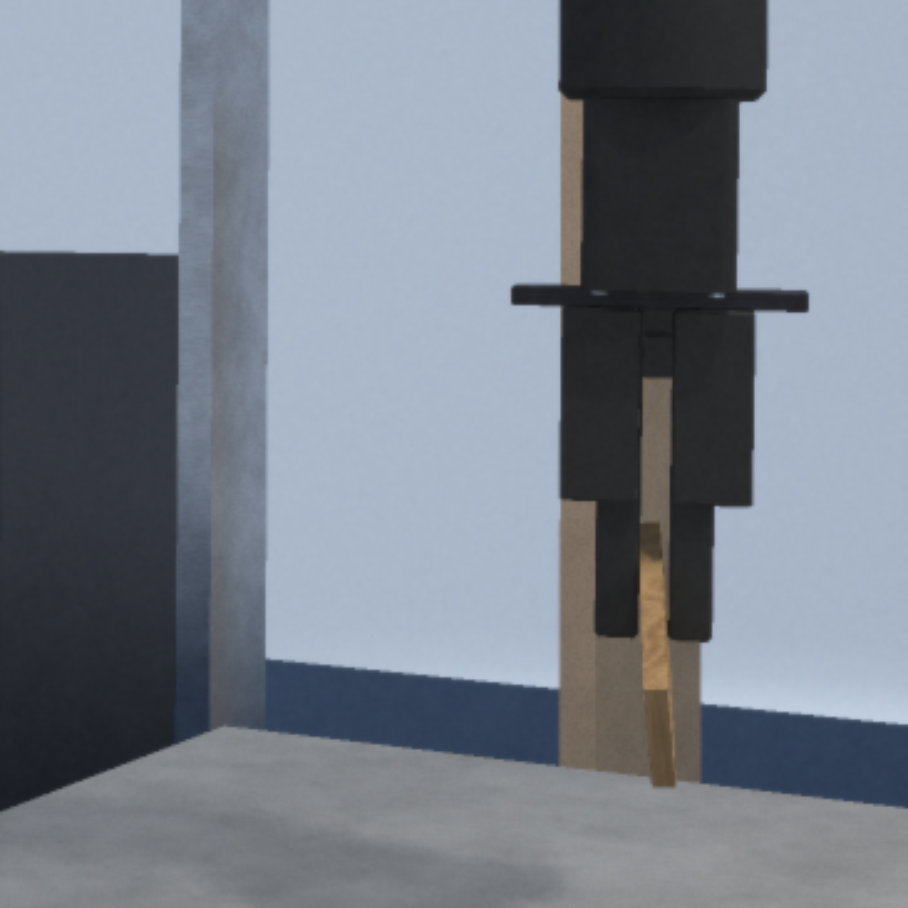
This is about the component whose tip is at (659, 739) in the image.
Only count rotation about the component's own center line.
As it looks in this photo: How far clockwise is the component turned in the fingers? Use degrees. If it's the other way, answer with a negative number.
-5
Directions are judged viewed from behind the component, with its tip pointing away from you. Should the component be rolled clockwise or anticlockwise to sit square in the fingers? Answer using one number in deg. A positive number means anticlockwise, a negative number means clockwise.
5
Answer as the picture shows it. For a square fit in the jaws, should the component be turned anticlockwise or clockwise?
Clockwise
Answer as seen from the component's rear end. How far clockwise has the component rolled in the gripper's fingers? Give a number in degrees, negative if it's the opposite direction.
5
